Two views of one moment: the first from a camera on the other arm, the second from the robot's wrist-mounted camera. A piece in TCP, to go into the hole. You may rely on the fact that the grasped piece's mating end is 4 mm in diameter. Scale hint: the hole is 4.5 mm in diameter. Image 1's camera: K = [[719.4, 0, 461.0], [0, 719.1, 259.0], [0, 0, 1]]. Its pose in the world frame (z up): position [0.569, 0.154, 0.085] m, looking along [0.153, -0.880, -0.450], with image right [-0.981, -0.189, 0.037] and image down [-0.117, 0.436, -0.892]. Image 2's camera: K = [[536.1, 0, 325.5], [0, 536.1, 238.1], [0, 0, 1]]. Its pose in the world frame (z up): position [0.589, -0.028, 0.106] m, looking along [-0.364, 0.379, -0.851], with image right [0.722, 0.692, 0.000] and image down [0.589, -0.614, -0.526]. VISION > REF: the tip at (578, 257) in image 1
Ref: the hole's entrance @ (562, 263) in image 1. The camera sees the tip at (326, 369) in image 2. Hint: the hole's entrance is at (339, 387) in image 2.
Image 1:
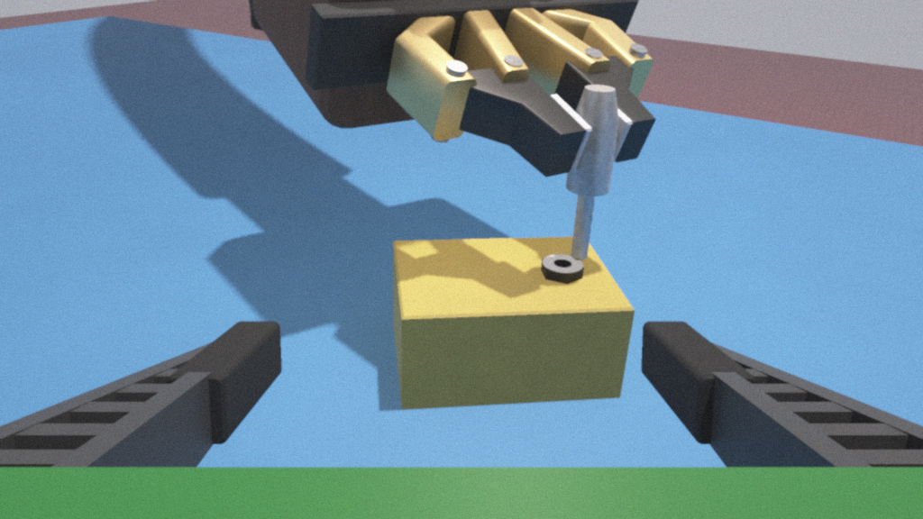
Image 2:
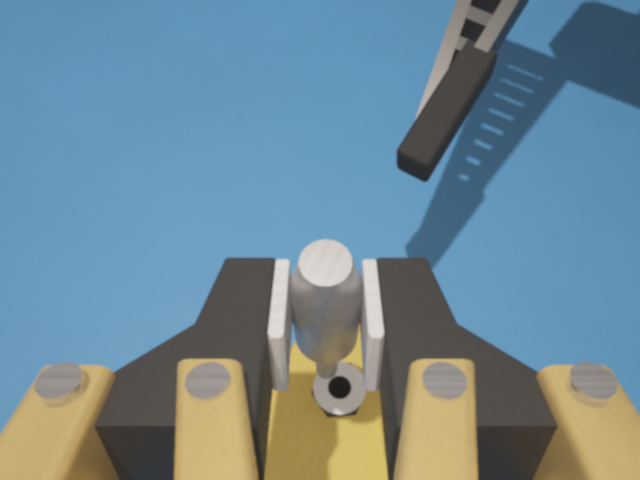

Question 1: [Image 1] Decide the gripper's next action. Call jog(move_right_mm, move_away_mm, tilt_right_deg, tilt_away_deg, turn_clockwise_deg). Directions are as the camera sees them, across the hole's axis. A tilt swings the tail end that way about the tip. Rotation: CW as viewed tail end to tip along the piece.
jog(-3.7, 0.3, 0, 0, 0)
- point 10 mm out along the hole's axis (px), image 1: (566, 226)
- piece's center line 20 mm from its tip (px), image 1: (588, 180)
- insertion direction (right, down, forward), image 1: [-0.04, 0.89, 0.45]
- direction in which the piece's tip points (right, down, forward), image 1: [-0.04, 0.89, 0.45]
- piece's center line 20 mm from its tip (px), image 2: (326, 328)
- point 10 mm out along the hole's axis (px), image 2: (340, 370)
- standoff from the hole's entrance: 0.0022 m
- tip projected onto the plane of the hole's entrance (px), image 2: (326, 373)
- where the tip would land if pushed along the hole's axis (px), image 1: (577, 265)
